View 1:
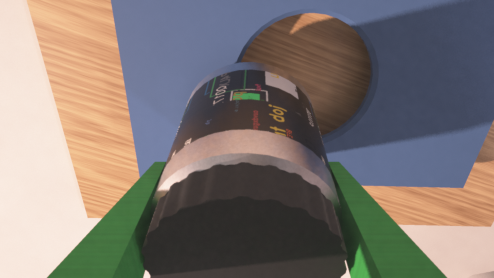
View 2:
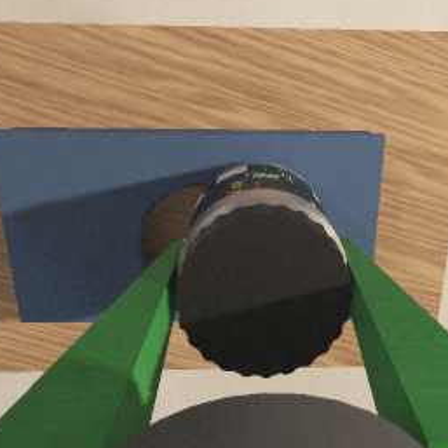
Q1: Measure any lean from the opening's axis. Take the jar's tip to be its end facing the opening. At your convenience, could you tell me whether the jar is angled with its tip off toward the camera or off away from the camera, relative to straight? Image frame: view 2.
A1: Away

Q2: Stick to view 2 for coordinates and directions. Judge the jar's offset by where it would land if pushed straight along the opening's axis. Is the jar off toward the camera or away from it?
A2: toward

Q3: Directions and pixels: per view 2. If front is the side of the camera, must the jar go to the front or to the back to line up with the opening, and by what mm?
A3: To the back, 18 mm.

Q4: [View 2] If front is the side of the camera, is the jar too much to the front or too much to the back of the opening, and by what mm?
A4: Too much to the front, 18 mm.

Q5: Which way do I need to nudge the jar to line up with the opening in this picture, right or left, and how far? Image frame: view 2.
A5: Left, 23 mm

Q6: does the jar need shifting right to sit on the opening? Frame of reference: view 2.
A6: no
